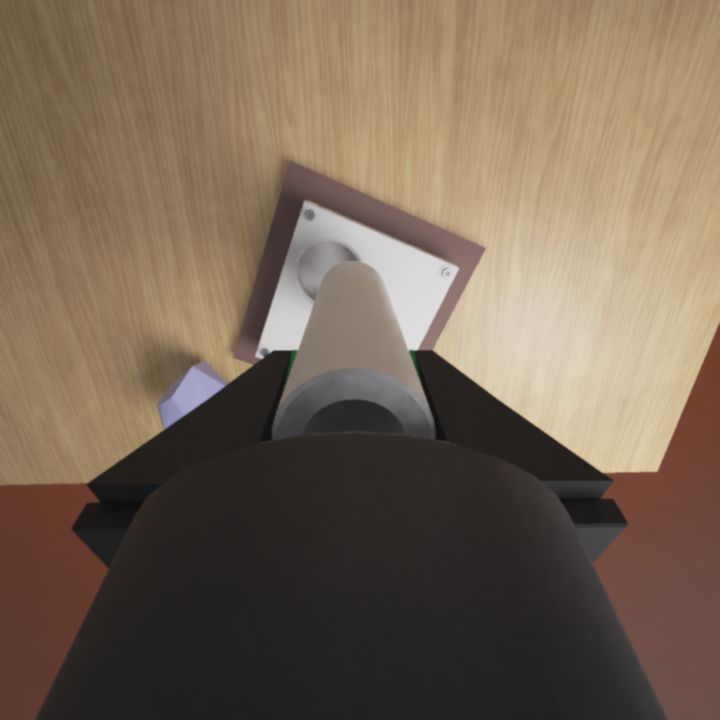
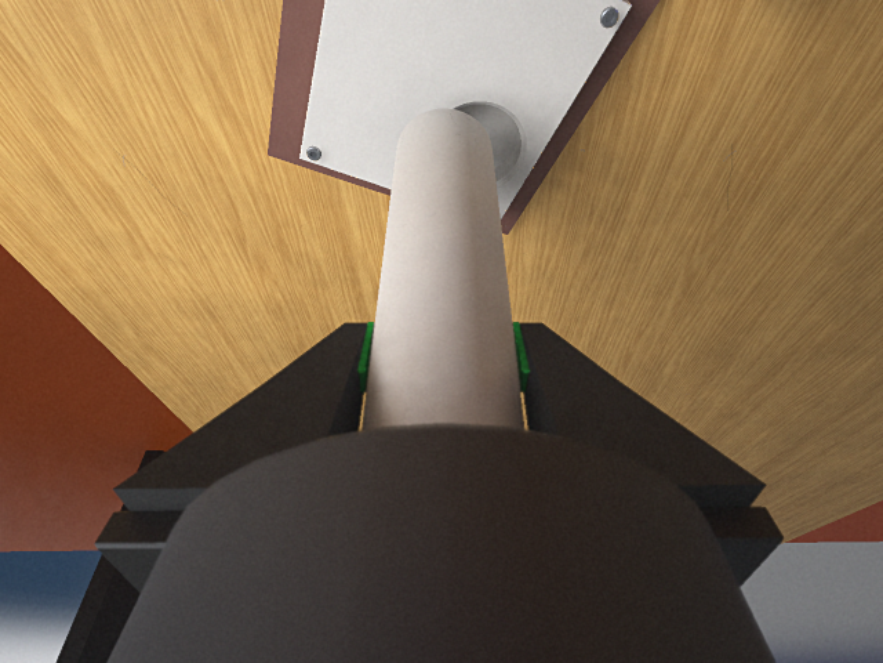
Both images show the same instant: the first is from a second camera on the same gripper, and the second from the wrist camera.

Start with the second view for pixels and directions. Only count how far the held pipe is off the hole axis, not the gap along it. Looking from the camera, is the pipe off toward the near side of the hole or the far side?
Near side
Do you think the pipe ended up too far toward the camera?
Yes
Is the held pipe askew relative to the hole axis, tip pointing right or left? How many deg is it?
0°
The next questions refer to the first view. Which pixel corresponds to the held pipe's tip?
[352, 295]
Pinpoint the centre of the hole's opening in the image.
[328, 274]
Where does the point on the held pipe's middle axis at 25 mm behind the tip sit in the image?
[352, 308]
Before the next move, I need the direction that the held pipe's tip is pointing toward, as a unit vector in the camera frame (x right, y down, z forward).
[-0.02, -0.42, 0.91]
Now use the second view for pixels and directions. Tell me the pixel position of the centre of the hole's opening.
[477, 150]
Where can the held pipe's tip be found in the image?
[444, 156]
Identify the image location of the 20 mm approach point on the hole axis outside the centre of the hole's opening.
[479, 177]
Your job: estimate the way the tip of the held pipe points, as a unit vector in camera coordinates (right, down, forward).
[-0.01, -0.79, 0.61]
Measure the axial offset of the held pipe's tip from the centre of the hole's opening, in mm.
17.7
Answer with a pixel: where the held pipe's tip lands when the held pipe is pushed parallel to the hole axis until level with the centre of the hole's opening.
[444, 133]
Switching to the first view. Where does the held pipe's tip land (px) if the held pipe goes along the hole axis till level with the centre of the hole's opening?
[352, 287]
